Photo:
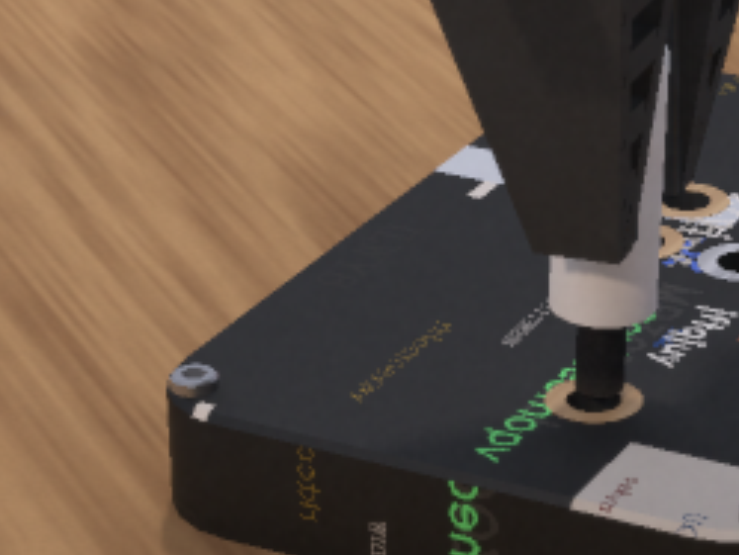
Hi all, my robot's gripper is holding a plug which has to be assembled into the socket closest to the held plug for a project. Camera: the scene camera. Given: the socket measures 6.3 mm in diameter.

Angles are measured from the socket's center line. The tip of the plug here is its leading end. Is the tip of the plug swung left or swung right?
It's swung left.

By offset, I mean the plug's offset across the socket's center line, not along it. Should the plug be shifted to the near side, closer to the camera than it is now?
Yes

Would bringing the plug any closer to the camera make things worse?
No
